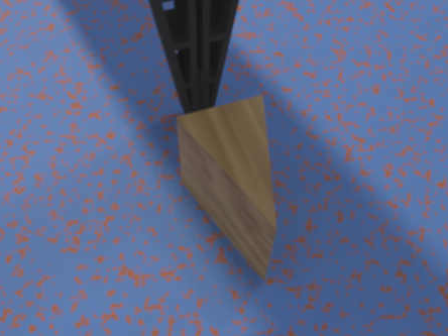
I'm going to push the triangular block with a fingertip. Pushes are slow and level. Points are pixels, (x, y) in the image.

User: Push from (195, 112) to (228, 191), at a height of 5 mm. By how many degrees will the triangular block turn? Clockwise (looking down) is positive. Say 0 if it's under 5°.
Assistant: 0
